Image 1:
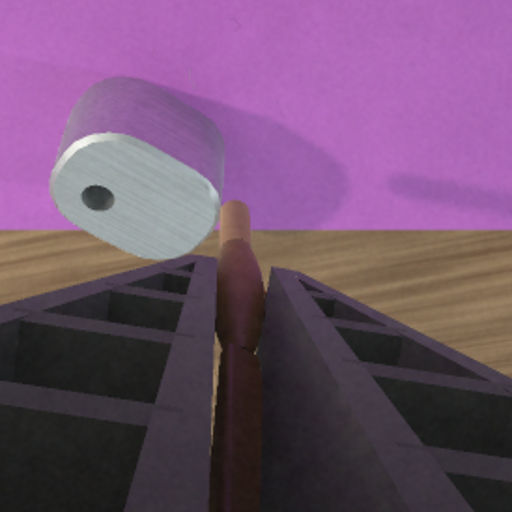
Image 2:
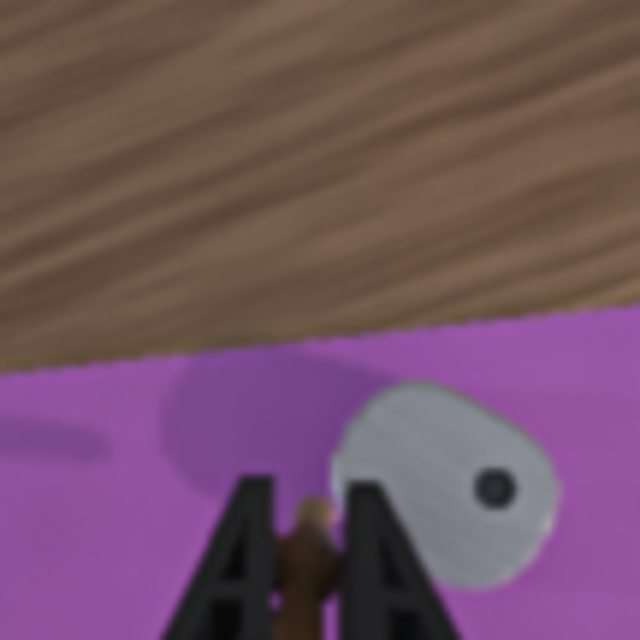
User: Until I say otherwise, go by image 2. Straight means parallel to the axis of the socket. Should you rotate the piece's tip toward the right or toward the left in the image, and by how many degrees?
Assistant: Toward the left, 2°

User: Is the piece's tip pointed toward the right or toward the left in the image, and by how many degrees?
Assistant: Toward the right, 2°

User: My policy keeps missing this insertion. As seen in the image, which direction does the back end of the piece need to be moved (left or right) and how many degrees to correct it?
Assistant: Right, 2 degrees

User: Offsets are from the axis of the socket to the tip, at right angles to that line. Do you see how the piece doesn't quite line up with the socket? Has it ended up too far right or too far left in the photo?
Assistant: It's ended up too far left.

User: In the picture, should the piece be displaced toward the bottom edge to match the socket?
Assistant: No

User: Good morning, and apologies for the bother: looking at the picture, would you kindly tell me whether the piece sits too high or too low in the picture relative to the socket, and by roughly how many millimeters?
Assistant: Too low, by 3 mm

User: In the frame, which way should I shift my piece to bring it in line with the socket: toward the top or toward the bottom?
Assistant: top

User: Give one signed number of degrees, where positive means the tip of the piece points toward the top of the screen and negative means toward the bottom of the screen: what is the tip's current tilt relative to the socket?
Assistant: 12

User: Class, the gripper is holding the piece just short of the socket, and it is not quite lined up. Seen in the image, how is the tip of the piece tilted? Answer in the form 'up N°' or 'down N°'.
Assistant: up 12°
